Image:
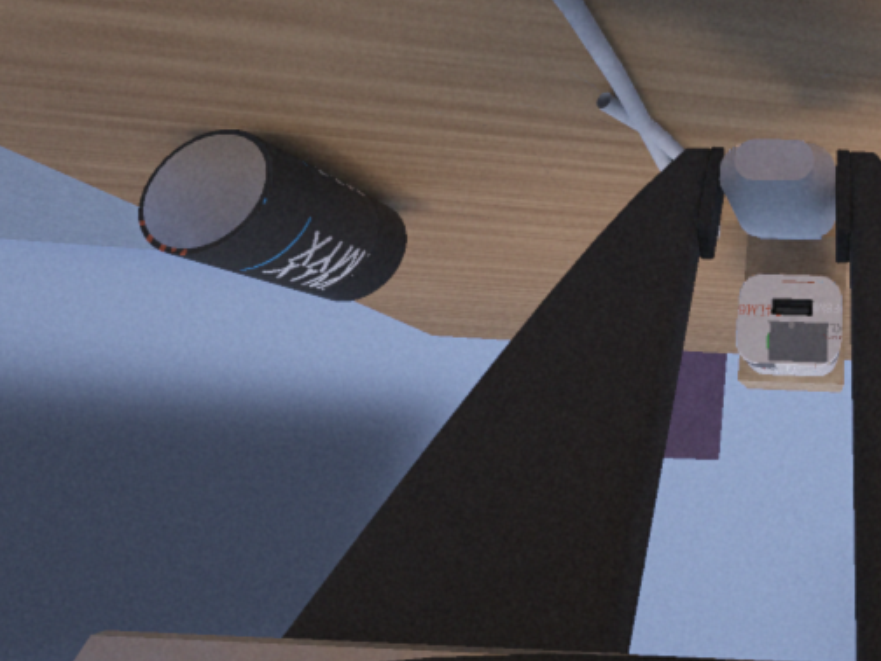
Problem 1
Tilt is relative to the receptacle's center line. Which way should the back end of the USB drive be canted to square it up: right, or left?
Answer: It should be canted right.
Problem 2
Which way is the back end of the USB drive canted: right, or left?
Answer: It's canted left.
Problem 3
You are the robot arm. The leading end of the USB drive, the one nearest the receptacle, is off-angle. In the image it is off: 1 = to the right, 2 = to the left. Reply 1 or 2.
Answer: 1
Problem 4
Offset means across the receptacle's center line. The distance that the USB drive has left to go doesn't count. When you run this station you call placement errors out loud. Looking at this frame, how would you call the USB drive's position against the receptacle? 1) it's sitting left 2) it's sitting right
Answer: 2
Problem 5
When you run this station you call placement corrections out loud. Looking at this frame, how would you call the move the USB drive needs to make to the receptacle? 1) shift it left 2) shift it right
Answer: 1
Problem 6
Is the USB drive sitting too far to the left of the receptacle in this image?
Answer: No
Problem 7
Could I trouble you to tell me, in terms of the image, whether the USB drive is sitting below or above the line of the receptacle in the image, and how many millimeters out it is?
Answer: Above, 1.1 mm
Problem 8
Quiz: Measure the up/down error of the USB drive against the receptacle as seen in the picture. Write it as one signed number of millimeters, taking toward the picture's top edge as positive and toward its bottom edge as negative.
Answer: +1.1 mm
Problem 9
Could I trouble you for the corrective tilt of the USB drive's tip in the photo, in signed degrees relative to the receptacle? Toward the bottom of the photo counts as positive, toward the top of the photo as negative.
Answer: +1.6°
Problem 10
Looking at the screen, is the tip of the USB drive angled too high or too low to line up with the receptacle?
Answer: Too high
